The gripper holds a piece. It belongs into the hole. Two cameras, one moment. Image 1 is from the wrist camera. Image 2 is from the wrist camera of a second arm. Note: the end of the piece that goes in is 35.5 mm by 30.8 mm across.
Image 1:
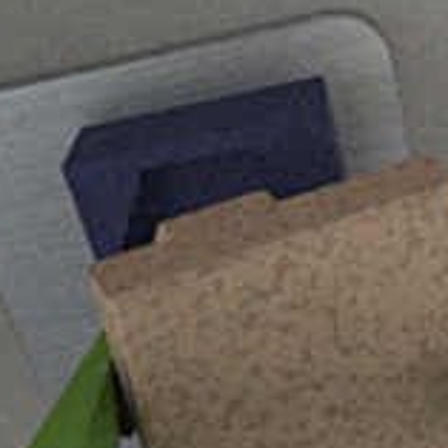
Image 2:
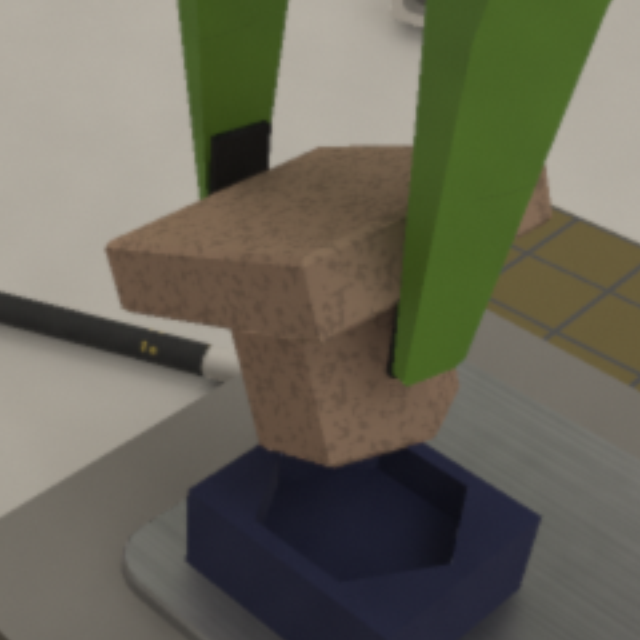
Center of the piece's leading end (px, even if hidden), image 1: (229, 286)
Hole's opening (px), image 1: (222, 244)
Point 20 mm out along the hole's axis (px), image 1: (214, 298)
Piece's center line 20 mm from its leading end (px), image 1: (272, 335)
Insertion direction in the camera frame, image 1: [0.00, -0.50, 0.86]
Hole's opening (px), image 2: (362, 502)
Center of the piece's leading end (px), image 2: (360, 422)
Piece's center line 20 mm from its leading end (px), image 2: (337, 314)
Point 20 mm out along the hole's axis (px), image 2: (375, 419)
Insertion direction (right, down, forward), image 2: [0.01, 0.71, 0.71]
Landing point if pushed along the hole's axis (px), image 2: (349, 496)
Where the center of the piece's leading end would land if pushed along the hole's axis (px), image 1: (235, 238)
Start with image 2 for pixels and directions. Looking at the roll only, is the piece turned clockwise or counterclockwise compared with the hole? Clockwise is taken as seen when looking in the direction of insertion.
Clockwise
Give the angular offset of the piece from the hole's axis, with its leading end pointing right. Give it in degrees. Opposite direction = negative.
+19
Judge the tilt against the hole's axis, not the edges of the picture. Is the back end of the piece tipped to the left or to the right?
left
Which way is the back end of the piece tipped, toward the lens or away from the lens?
Away from the lens
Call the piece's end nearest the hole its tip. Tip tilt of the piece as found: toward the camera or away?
As found, the tip is tilted 15° toward the camera.
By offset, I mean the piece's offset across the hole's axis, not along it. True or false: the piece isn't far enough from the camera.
False
